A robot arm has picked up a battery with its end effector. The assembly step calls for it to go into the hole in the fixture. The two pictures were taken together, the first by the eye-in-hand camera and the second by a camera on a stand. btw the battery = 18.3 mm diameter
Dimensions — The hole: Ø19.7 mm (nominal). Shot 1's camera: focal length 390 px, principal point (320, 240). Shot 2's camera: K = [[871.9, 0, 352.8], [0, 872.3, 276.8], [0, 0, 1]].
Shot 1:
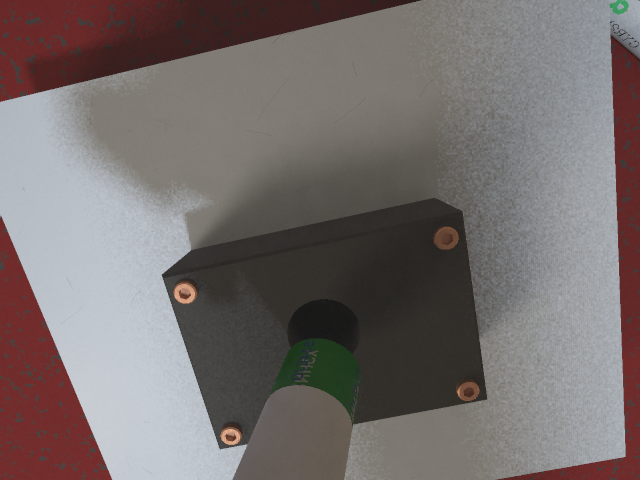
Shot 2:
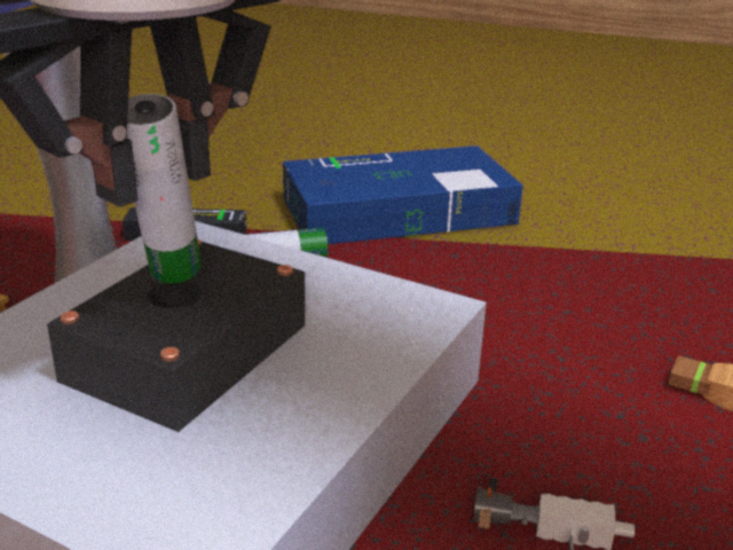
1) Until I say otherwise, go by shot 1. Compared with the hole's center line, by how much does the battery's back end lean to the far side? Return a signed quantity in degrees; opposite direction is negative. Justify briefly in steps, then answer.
Tip at (322, 369)
20 mm back along its center line: (301, 440)
If it were straight, that would be at (323, 428)
The difference has a component of 14.0 px to the far side
At about 4.49 px/mm, that's 14.0 / 4.49 = 3.1 mm
Its back end leans asin(3.1 / 20) = 9° that way, so its tip points to the near side
=> 9
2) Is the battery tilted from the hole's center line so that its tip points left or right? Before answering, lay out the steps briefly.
Tip at (322, 369)
20 mm back along its center line: (301, 440)
If it were straight, that would be at (323, 428)
The difference has a component of 22.1 px left
At about 5.28 px/mm, that's 22.1 / 5.28 = 4.2 mm
Its back end leans asin(4.2 / 20) = 12° that way, so its tip points right
=> Right
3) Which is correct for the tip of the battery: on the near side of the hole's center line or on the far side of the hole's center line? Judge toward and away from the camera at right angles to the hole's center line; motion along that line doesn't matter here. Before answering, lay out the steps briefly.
Shot 1: tip at (322, 369), hole at (323, 333)
Shot 2: tip at (175, 266), hole at (174, 294)
Let g be the gap along the axis, d the offset away from shot 1's camera, and s the offset to the right in shot 1
s ≈ -0.5 mm
In shot 1 it looks 8.2 mm out along the axis: 0.46 g + 0.89 d = 8.2
In shot 2 it looks 9.9 mm out along the axis: 0.87 g - 0.39 d + 0.29 s = 9.9
Solving: g = 12.7 mm, d = 2.6 mm
=> Far side
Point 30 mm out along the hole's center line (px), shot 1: (325, 406)
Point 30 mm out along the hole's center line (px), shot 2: (168, 219)
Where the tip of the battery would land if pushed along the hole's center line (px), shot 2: (178, 297)
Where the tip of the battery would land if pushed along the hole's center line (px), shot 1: (322, 342)
